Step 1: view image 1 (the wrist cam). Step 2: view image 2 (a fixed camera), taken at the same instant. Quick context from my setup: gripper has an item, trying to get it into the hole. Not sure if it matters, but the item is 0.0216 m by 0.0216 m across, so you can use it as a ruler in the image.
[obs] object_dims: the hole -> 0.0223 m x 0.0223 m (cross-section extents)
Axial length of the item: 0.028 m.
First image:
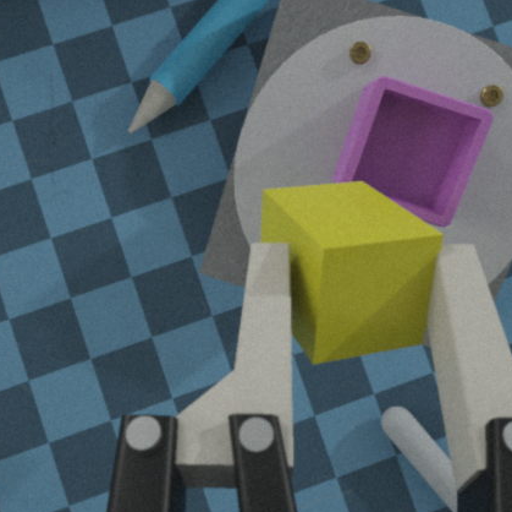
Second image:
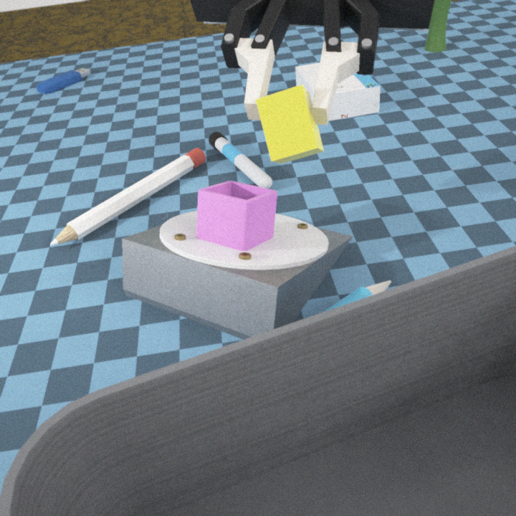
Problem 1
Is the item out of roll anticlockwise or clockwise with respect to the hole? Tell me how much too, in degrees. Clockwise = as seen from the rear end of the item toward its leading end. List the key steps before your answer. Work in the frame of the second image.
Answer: Across its leading end, its midline runs from (276, 162) to (321, 149)
Matched to the hole, that would run from (278, 162) to (319, 149)
So it's rolled about 17° anticlockwise
=> 17 degrees anticlockwise
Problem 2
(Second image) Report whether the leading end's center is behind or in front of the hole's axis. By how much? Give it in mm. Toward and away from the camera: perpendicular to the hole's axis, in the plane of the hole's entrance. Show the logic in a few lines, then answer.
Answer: Leading end at (298, 156), hole at (238, 190)
Gap along the axis ≈ 15.8 mm
Pushed straight in, it lands at (294, 189)
Its miss has a component of 5.8 px away from the viewer
Scale that way ≈ 0.52 px/mm
Offset = 5.8 / 0.52 = 11.2 mm
=> 11.2 mm behind
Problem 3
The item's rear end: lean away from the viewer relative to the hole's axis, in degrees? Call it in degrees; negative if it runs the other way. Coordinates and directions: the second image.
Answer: +18
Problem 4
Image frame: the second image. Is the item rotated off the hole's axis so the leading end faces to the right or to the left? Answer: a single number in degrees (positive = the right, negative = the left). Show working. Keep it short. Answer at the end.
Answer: Leading end at (298, 156)
20 mm back along its center line: (287, 113)
If it were straight, that would be at (303, 111)
The difference has a component of 14.6 px to the left
At about 2.19 px/mm, that's 14.6 / 2.19 = 6.7 mm
Its rear end leans asin(6.7 / 20) = 20° that way, so its leading end points to the right
=> +20
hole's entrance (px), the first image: (414, 153)
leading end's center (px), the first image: (309, 235)
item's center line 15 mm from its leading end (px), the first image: (342, 266)
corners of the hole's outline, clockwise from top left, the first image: (385, 88), (481, 119), (442, 216), (350, 186)
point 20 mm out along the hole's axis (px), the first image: (435, 159)
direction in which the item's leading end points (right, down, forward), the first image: [-0.32, -0.44, 0.84]
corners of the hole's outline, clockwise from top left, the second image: (204, 189), (231, 181), (271, 190), (246, 199)
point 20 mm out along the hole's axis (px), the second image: (241, 146)
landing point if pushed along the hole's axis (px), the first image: (307, 222)
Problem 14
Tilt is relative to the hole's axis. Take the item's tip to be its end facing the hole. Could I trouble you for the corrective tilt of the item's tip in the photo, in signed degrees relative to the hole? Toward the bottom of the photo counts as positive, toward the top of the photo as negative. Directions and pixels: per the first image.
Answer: +13°
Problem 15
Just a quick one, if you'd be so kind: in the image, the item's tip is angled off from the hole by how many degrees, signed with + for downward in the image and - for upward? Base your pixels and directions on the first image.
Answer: -13°
